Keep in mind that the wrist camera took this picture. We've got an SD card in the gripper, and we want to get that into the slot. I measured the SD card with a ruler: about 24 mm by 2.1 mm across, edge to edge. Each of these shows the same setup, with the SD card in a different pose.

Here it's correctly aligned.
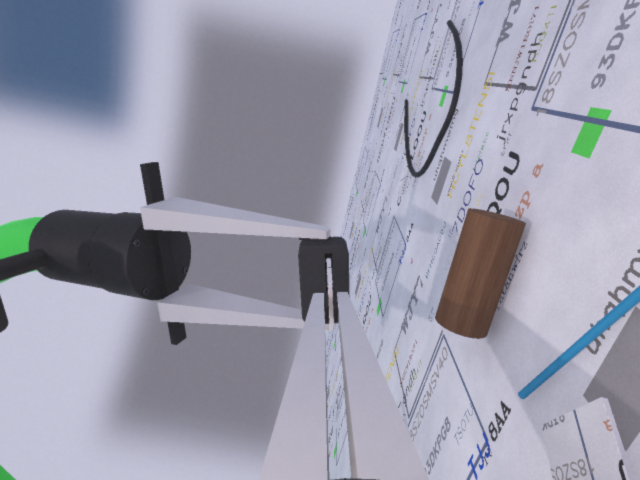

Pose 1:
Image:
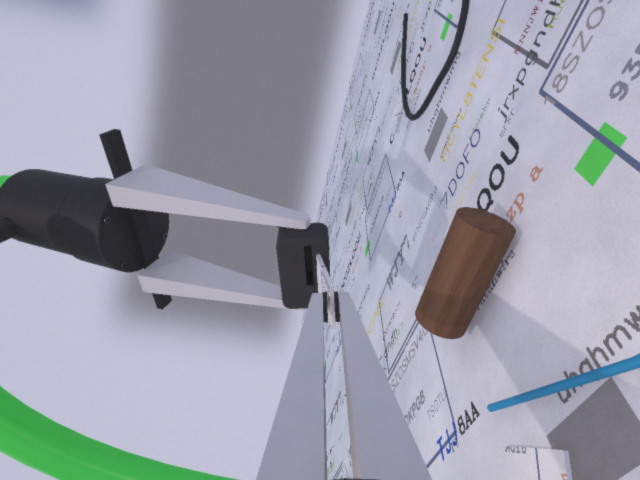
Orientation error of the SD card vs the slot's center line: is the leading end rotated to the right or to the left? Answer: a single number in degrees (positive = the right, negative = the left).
-11
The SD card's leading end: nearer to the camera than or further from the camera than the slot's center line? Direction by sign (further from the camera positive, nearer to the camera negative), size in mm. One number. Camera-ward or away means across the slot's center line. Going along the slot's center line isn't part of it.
4.0
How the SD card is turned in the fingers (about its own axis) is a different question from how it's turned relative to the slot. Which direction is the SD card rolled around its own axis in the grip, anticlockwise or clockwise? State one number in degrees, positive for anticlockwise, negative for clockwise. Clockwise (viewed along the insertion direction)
1
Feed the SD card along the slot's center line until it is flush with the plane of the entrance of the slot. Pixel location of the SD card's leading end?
(319, 272)
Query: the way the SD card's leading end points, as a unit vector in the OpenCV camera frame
[-0.20, -0.42, 0.89]

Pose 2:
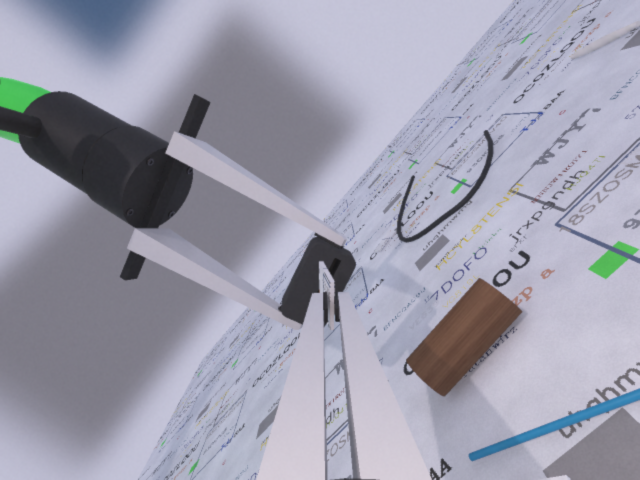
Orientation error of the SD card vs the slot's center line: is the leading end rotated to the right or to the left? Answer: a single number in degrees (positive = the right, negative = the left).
-6
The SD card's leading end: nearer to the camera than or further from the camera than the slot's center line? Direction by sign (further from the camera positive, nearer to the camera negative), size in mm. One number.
-1.0
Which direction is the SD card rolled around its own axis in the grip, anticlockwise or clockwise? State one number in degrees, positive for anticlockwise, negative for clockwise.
-2
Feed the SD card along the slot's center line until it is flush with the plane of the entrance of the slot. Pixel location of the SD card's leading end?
(320, 279)
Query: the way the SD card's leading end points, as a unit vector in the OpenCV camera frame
[-0.15, -0.23, 0.96]

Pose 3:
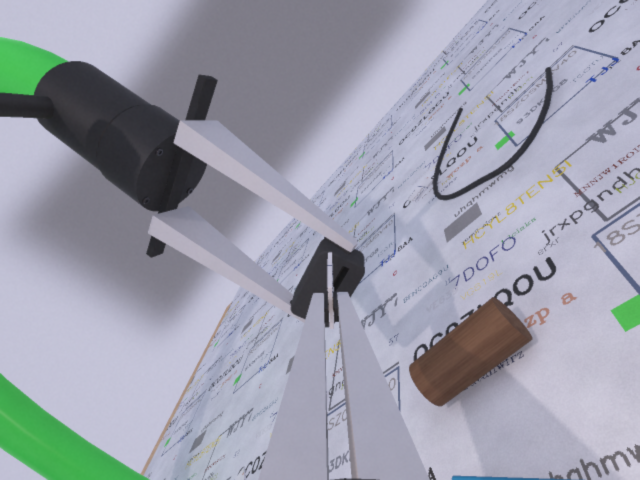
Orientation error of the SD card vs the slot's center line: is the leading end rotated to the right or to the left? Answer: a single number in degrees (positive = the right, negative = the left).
-3
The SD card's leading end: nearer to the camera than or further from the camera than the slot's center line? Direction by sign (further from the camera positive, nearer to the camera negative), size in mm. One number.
-9.8
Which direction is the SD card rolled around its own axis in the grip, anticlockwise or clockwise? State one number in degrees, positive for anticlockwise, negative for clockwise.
0
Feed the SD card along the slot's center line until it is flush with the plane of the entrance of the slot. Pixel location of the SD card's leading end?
(330, 269)
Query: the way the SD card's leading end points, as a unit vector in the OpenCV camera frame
[0.02, -0.46, 0.89]

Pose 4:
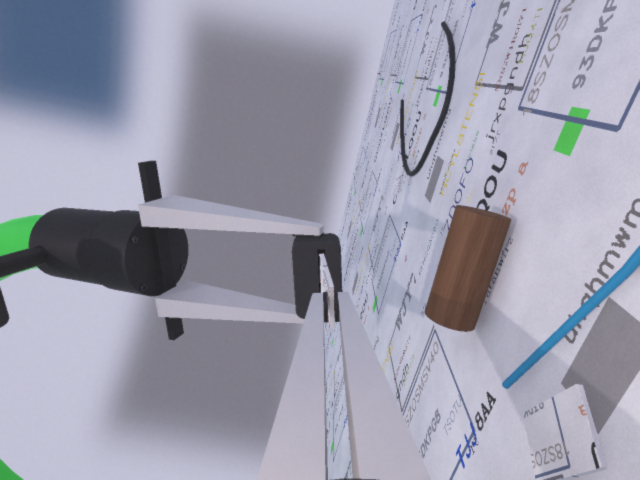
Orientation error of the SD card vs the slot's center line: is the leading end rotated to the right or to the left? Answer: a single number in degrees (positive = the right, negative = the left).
-8
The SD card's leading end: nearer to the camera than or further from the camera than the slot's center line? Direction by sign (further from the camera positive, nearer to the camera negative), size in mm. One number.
-3.4
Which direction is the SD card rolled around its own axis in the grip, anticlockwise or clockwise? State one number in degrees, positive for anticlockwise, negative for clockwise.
-1
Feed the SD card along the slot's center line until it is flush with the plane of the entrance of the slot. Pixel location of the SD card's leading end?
(322, 265)
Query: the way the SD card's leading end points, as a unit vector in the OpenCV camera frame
[-0.14, -0.43, 0.89]

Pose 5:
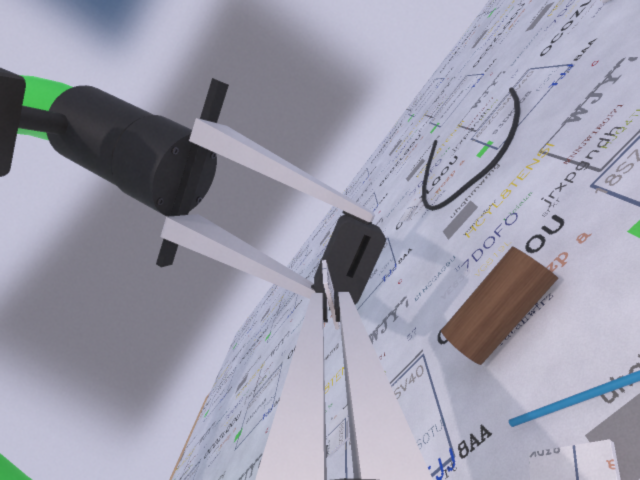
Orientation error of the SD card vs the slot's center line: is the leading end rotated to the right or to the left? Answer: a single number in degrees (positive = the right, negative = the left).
0
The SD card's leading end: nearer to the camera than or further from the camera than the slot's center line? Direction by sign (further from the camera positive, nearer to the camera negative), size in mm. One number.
6.3
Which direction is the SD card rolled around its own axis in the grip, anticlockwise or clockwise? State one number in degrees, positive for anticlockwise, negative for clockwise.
11
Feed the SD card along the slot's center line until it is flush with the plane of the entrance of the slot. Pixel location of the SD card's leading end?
(328, 273)
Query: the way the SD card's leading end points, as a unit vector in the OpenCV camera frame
[-0.01, -0.28, 0.96]

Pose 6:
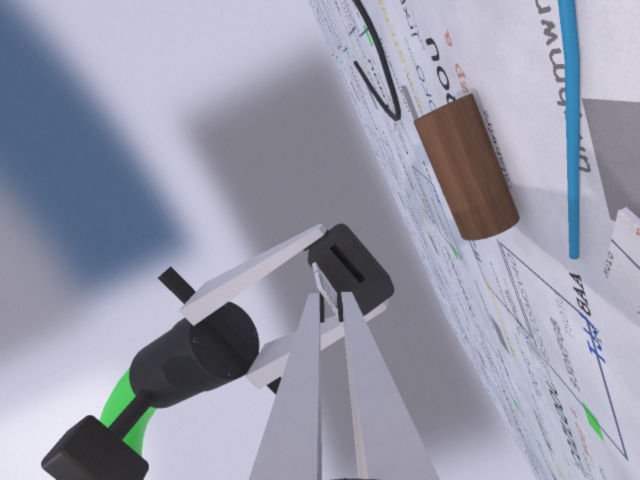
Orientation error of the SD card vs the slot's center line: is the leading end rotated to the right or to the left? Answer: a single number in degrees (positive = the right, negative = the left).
-6
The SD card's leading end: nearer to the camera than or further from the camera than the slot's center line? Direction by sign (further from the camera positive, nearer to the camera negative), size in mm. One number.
7.9
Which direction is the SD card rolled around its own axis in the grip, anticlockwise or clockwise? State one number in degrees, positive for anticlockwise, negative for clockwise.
30
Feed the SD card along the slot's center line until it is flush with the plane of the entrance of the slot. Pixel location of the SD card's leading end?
(325, 279)
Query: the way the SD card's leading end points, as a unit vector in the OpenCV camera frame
[-0.10, -0.29, 0.95]
